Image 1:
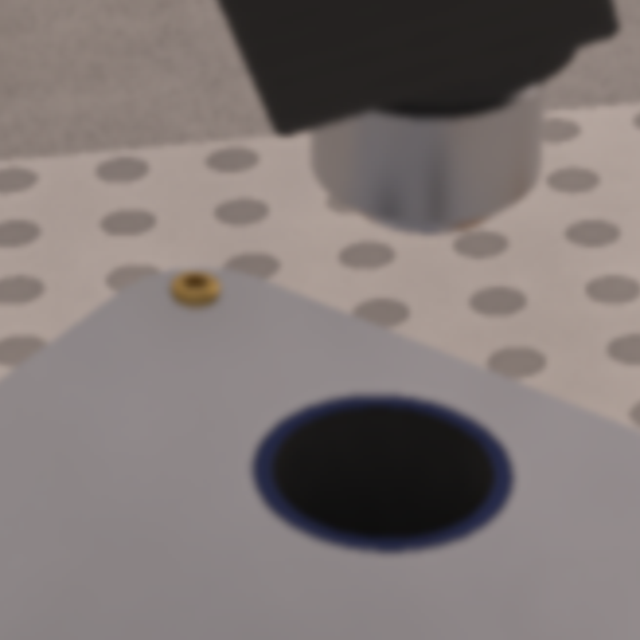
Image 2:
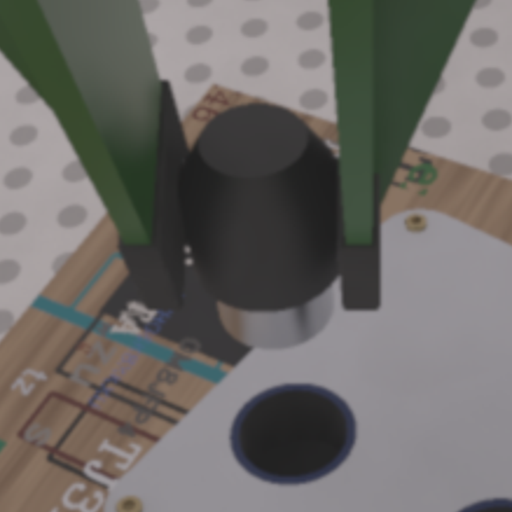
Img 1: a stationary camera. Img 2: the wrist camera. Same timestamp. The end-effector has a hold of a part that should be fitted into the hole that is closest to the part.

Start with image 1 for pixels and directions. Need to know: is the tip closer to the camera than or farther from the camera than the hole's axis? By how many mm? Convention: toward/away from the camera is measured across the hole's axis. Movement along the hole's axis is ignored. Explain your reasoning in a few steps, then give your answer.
Image 1: tip at [426, 190], hole at [383, 471]
Image 2: tip at [278, 315], hole at [293, 432]
Let g be the gap along the axis, d the offset away from image 1's camera, and s the offset to the right in image 1
s ≈ 2.2 mm
In image 1 it looks 21.4 mm out along the axis: 0.8 g + 0.6 d = 21.4
In image 2 it looks 0.5 mm across the axis (right is positive): -0.97 d + 0.26 s = 0.5
Solving: g = 26.7 mm, d = 0.1 mm
So: farther, 0.1 mm

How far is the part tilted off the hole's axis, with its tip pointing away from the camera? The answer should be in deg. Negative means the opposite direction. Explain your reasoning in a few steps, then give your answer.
Tip at [426, 190]
10 mm back along its center line: [427, 75]
If it were straight, that would be at [432, 74]
The difference has a component of 0.7 px closer to the camera
At about 6.75 px/mm, that's 0.7 / 6.75 = 0.1 mm
Its tail end leans asin(0.1 / 10) = 1° that way, so its tip points farther from the camera
So: 1
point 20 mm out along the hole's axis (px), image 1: [393, 263]
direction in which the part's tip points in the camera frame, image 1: [-0.08, 0.78, 0.62]
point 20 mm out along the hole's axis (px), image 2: [281, 355]
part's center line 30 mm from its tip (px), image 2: [258, 173]
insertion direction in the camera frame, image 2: [0.04, 0.66, 0.75]
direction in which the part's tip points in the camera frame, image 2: [0.03, 0.64, 0.77]
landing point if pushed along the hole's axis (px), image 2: [294, 422]
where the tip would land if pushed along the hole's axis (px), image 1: [410, 471]
